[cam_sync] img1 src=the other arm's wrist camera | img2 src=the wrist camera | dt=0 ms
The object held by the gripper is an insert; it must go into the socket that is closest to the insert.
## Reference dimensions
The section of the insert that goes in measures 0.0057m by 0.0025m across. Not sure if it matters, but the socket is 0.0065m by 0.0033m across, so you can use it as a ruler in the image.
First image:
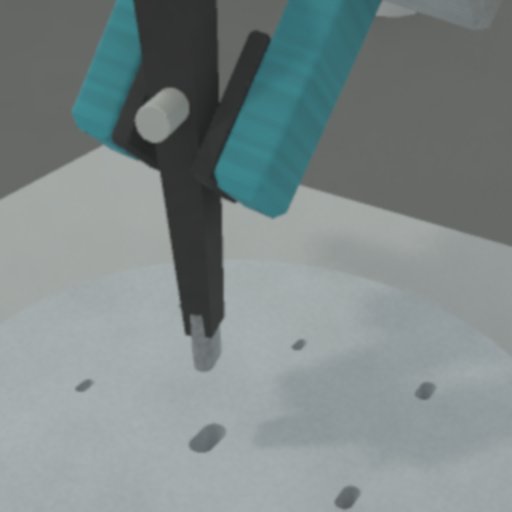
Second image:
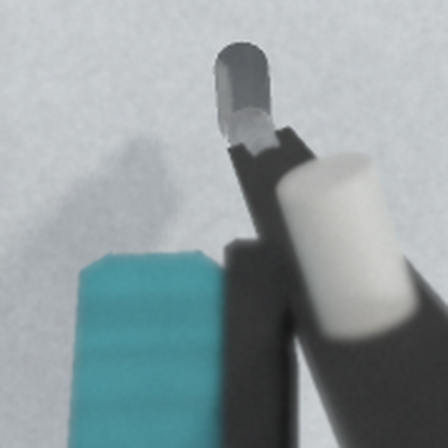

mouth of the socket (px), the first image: [207, 438]
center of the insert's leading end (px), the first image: [208, 359]
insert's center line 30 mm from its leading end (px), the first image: [186, 109]
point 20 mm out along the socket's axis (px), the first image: [210, 308]
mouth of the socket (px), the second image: [243, 95]
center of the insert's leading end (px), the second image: [258, 155]
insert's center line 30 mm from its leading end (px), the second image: [387, 384]
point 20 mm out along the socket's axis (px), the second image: [261, 200]
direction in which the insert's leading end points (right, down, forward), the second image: [-0.18, -0.40, 0.90]
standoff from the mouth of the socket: 12.5 mm
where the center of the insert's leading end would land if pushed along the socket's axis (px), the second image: [247, 95]
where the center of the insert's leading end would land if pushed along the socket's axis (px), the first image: [206, 437]
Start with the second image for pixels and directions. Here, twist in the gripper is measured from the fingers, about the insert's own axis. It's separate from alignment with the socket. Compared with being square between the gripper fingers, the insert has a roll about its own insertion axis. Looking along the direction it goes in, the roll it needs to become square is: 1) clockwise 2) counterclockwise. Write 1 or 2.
1
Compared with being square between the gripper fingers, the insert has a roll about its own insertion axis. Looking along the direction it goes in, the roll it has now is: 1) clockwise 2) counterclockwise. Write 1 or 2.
2
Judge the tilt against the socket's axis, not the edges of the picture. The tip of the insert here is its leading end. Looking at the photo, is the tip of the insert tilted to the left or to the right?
To the left.
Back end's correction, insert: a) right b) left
b
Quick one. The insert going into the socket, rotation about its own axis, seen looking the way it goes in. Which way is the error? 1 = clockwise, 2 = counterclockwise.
2
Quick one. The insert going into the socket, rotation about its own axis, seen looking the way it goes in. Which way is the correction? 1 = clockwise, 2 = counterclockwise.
1
